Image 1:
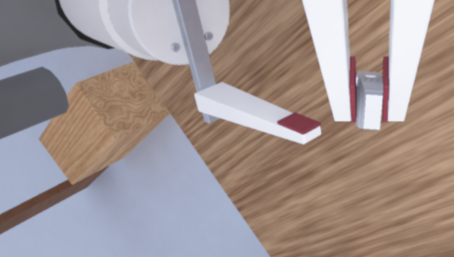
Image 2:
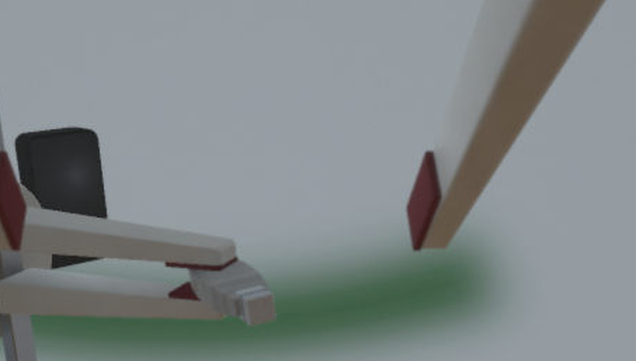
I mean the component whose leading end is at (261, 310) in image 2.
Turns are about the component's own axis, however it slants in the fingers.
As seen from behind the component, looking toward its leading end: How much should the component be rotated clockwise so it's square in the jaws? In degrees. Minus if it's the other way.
-5
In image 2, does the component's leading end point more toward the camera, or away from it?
toward
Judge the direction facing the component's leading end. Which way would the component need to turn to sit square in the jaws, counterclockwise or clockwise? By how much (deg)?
5° clockwise
